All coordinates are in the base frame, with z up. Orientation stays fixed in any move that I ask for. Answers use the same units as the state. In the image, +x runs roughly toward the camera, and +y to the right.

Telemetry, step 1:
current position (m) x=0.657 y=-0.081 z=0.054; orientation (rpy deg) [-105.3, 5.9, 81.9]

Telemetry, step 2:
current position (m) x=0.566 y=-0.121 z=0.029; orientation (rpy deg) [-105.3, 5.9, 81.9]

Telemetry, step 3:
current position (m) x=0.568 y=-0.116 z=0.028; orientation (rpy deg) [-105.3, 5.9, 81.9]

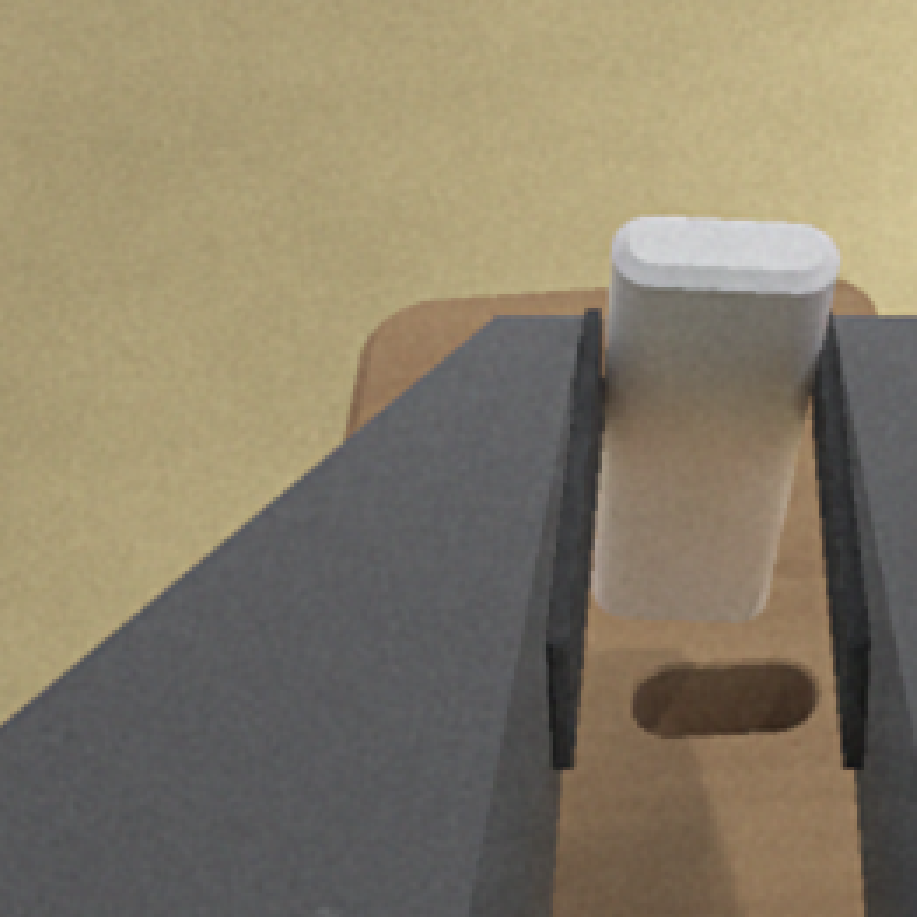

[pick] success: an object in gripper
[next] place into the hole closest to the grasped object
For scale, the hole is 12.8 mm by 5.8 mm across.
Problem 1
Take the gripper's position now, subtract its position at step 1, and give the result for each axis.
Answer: x=-0.089 y=-0.035 z=-0.026
